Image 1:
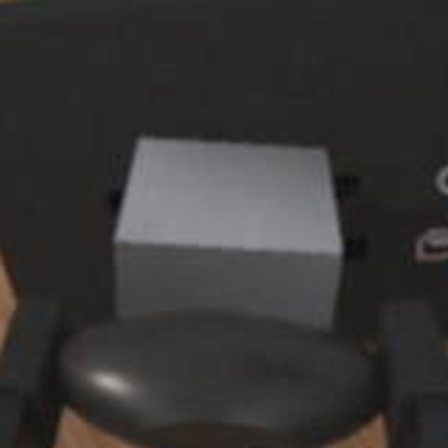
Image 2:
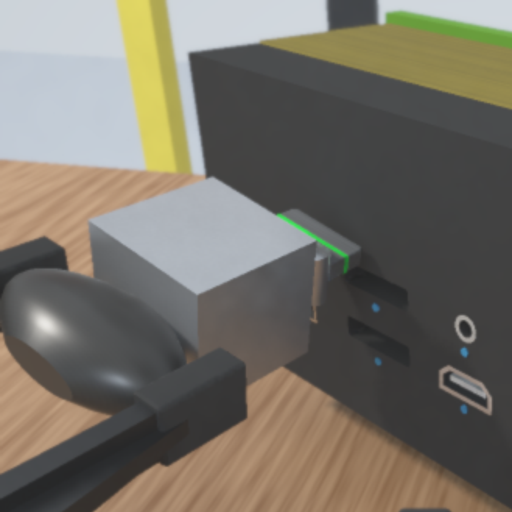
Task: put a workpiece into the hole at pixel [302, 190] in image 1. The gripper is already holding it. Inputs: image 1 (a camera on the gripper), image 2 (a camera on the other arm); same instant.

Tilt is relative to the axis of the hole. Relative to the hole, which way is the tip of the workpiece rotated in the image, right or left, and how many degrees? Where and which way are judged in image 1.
Left, 9 degrees
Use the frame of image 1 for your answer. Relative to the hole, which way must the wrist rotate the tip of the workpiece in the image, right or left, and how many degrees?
Right, 9 degrees
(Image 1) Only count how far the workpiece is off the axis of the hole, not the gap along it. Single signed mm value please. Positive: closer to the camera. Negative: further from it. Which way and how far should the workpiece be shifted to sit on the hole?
-4
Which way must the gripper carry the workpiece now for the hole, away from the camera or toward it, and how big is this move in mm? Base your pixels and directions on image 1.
Away from the camera, 4 mm.
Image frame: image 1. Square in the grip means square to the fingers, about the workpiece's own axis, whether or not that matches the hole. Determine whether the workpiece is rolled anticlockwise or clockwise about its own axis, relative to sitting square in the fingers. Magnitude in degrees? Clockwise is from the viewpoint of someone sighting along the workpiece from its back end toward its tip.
4° clockwise
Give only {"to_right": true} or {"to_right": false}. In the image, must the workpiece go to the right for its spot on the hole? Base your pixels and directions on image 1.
{"to_right": true}
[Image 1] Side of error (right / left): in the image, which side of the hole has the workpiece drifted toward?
Left
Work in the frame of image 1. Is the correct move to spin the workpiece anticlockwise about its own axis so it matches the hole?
Yes
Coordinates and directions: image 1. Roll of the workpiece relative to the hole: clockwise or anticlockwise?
Clockwise
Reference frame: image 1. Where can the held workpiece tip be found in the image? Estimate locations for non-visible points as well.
(230, 160)
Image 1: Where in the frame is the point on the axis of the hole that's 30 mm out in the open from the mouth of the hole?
(284, 279)
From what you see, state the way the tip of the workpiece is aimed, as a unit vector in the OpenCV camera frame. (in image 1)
[0.02, -0.49, 0.87]
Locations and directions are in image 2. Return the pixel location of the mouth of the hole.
(375, 285)
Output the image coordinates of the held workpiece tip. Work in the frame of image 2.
(327, 235)
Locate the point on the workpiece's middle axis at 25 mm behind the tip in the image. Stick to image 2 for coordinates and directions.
(246, 272)
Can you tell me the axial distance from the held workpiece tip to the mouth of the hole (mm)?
4
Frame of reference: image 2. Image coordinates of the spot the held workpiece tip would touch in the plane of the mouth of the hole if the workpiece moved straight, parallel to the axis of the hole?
(339, 231)
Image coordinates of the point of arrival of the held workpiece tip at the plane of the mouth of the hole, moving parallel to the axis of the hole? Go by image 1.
(233, 152)
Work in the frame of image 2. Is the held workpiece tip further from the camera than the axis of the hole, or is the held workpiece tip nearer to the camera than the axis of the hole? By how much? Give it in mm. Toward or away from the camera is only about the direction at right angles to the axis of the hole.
6 mm further
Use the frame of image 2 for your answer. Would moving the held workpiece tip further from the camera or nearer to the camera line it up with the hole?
Nearer
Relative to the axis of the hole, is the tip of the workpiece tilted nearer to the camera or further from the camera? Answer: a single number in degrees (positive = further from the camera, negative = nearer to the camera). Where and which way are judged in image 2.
7
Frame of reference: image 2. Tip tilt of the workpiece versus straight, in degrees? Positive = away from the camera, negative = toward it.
+7°
